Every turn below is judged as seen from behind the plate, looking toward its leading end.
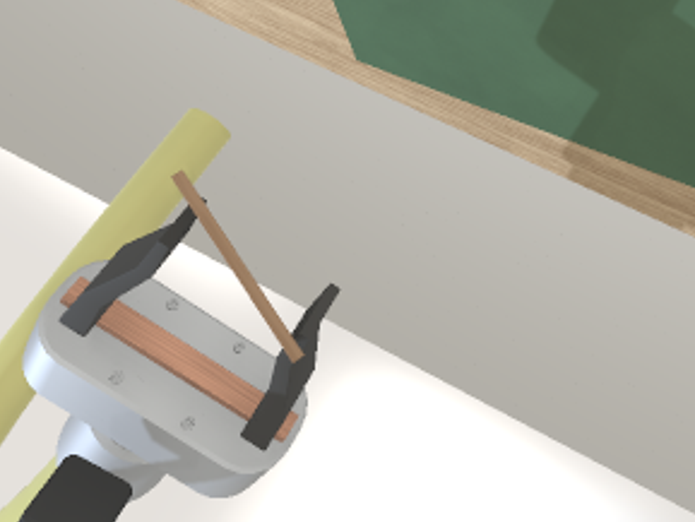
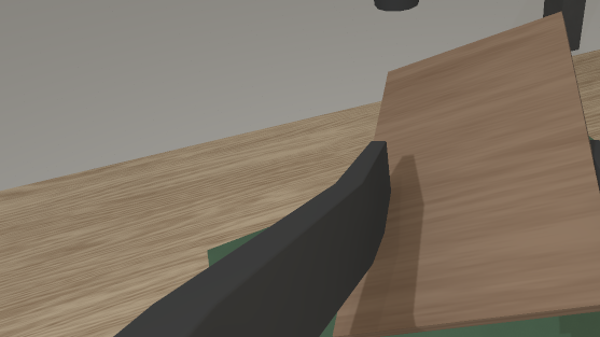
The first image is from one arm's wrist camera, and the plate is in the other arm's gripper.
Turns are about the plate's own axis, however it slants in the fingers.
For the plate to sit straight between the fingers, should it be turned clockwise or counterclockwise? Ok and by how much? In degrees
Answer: 21.5° clockwise

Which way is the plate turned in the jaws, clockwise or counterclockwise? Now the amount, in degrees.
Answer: 21.5° counterclockwise
